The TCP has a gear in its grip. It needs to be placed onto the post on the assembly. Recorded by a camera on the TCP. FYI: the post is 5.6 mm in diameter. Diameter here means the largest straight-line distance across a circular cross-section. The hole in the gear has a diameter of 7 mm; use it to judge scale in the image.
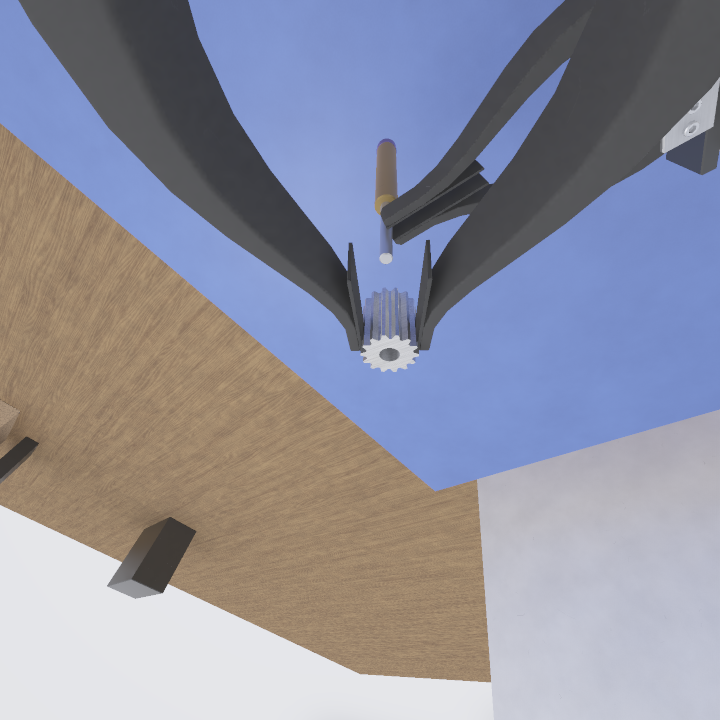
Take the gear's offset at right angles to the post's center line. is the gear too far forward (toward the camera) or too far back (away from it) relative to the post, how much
too far back, 5 mm
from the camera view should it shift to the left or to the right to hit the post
to the left
